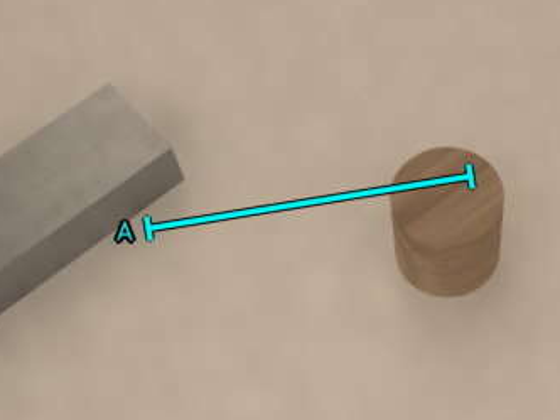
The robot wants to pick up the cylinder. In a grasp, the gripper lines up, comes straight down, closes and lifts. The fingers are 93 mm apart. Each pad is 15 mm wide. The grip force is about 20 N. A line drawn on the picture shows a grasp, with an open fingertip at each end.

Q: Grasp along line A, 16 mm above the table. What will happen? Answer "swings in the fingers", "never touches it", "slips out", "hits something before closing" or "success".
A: hits something before closing
